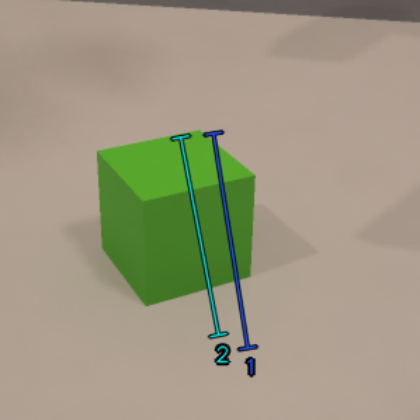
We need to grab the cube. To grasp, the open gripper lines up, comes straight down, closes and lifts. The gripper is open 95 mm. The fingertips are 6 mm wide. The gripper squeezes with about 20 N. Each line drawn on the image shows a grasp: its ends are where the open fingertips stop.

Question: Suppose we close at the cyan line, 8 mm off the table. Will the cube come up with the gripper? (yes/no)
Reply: yes
